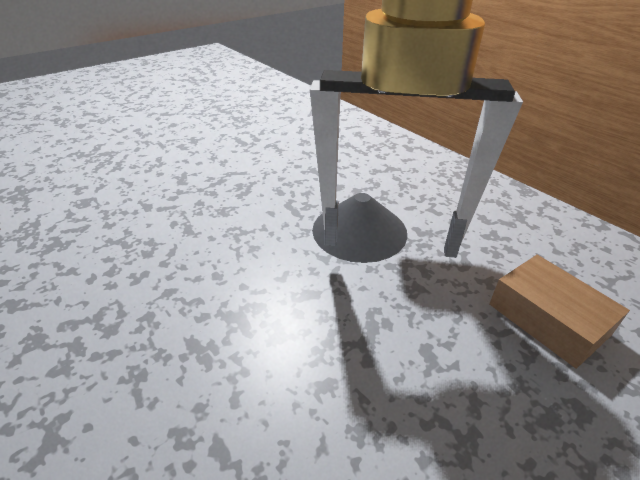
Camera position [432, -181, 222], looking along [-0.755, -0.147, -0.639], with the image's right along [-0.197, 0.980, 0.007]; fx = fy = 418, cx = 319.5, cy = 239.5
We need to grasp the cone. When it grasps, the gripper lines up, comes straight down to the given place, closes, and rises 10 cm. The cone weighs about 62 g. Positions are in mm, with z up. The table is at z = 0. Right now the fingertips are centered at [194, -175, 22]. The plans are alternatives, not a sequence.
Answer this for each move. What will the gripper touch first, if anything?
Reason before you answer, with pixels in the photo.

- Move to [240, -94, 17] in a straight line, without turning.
Path of the gripper's tip: [389, 247] to [513, 318]
Height above the table: 22 mm to 17 mm
After 33 mm, a finger hits the block at [502, 277].
Answer: The block

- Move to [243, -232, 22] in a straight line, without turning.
Path of the gripper's tip: [389, 247] to [298, 283]
Height above the table: 22 mm to 22 mm
Nothing is in the way.
Answer: Nothing

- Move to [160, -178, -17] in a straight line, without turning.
Path of the gripper's tip: [389, 247] to [383, 256]
Height above the table: 22 mm to -17 mm
After 20 mm, a finger hits the cone at [337, 242].
Answer: The cone
